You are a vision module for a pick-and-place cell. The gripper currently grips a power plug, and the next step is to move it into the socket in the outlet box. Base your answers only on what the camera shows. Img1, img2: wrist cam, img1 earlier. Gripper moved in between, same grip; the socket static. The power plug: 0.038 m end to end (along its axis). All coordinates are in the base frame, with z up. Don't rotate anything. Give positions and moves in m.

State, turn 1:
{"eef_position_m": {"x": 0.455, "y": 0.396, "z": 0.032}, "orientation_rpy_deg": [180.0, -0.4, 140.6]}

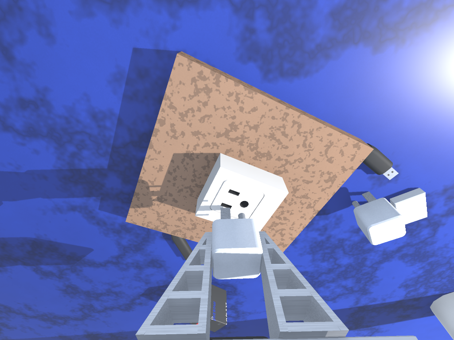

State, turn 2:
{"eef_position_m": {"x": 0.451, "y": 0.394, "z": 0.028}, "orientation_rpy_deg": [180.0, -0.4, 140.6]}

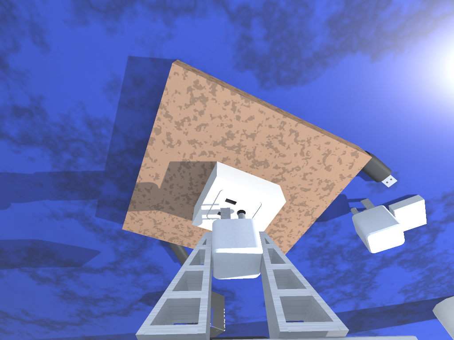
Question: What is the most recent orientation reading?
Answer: [180.0, -0.4, 140.6]

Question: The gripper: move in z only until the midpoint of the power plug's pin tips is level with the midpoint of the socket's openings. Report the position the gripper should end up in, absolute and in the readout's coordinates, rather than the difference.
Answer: {"x": 0.451, "y": 0.394, "z": 0.024}
